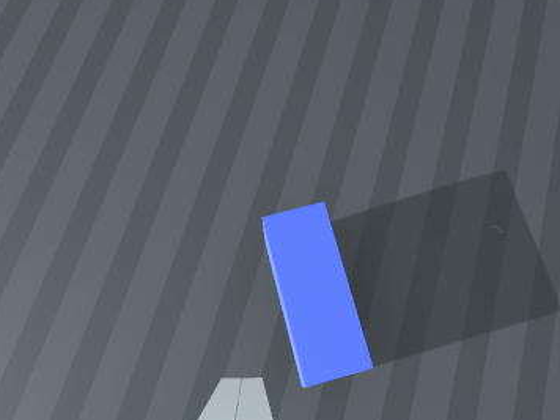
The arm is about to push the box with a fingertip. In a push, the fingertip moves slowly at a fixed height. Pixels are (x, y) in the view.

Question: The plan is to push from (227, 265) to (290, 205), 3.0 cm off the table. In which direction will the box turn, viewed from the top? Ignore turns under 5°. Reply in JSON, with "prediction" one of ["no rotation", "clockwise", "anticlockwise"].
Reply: {"prediction": "clockwise"}
